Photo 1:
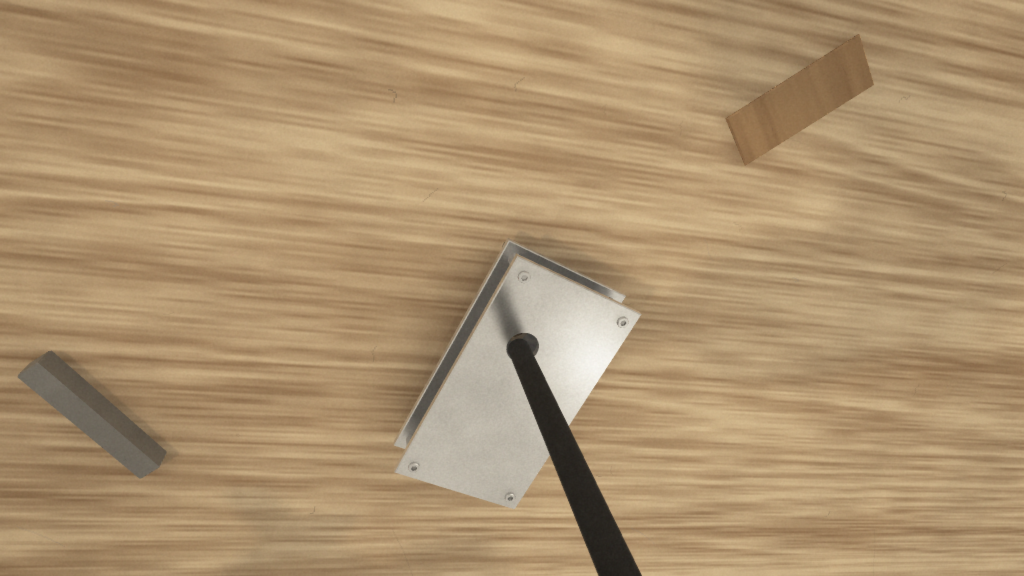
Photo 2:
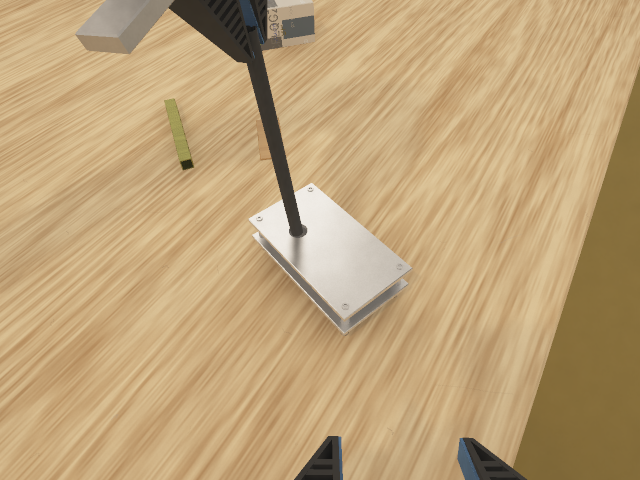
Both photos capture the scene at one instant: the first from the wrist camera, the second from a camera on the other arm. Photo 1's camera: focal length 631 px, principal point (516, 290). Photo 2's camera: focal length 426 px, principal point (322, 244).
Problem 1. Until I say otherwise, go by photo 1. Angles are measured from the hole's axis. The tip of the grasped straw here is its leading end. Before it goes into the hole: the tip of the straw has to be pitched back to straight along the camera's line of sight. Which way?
Toward the lens
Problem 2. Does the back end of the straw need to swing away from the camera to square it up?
Yes
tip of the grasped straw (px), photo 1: (518, 348)
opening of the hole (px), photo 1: (522, 347)
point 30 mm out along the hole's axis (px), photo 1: (541, 393)
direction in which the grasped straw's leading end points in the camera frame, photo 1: [-0.17, -0.31, 0.93]
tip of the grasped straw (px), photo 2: (297, 231)
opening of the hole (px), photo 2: (298, 230)
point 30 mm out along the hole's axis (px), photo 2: (294, 197)
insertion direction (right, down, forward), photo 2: [0.03, 0.63, 0.78]
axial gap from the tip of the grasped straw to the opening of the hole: 0.05 cm
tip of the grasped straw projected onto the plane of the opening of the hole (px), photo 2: (297, 232)
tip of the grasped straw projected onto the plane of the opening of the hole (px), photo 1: (518, 347)
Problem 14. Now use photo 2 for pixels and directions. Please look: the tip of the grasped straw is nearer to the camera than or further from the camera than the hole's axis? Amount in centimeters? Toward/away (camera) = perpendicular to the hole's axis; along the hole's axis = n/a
0.13 cm nearer
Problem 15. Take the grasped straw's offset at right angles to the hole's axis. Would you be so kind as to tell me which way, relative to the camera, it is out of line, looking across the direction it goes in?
Toward the camera
